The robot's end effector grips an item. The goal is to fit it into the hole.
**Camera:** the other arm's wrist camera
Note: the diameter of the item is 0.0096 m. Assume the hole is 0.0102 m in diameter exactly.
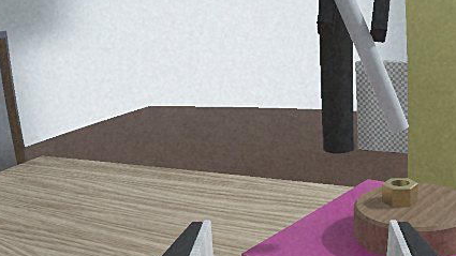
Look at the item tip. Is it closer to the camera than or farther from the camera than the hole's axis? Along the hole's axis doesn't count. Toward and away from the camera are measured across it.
Closer

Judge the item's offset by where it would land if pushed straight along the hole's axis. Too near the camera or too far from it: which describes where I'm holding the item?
Too near the camera.

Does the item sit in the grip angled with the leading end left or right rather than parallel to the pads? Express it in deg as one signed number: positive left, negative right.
-29.9

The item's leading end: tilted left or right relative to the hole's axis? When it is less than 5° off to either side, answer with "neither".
Right

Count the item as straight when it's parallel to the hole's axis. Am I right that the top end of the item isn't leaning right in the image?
Yes

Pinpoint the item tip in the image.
(399, 129)

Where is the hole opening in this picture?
(400, 183)

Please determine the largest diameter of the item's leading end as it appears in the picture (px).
19

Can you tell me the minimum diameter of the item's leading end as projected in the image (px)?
5

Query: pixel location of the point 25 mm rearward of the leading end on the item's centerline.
(381, 83)

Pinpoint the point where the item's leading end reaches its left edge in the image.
(390, 132)

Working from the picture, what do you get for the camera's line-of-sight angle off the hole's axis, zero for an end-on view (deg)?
70.7

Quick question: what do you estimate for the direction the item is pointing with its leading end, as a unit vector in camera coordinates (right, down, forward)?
[0.41, 0.87, 0.27]

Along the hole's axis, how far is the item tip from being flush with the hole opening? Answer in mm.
30.0 mm

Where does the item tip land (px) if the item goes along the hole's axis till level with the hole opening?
(399, 185)

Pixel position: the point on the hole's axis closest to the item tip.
(400, 127)
